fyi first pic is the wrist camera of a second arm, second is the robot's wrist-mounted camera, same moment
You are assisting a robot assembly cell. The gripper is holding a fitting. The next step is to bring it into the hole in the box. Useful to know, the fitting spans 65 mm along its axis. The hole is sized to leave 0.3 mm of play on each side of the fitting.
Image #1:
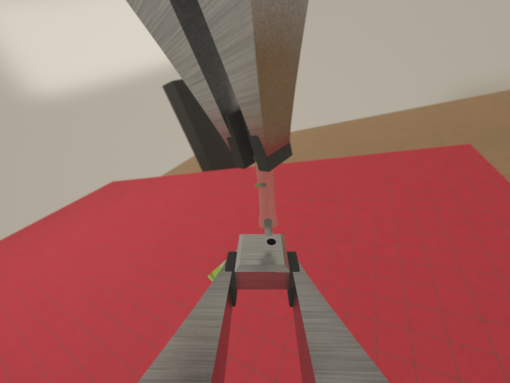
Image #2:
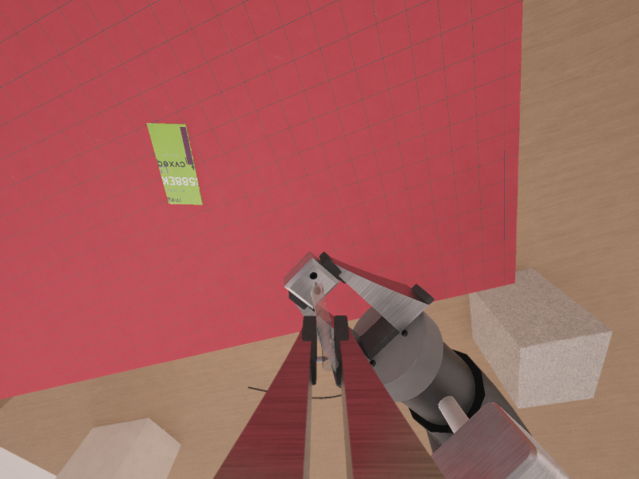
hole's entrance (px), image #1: (271, 241)
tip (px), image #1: (268, 234)
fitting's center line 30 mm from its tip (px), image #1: (265, 183)
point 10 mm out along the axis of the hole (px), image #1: (271, 227)
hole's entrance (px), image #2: (313, 275)
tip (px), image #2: (316, 284)
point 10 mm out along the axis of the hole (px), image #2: (315, 282)
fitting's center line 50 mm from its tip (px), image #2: (325, 338)
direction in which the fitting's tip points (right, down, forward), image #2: [-0.10, -0.29, 0.95]
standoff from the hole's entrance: 8 mm
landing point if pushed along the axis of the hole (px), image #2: (314, 279)
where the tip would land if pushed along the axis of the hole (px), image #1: (268, 244)

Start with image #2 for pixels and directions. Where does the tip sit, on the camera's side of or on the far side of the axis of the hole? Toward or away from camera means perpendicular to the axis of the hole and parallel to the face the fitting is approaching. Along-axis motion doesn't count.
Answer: far side

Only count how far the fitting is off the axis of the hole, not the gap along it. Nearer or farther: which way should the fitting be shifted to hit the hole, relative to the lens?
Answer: Nearer

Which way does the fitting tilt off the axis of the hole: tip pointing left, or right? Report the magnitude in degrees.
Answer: right, 4.1 degrees

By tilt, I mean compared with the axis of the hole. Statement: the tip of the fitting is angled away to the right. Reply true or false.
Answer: true
